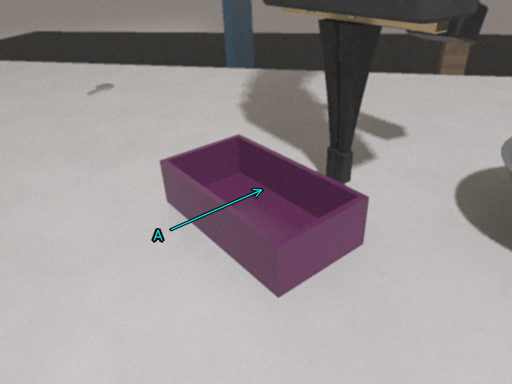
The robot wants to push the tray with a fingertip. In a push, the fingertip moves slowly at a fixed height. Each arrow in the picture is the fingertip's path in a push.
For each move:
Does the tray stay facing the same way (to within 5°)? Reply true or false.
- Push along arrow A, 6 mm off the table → false
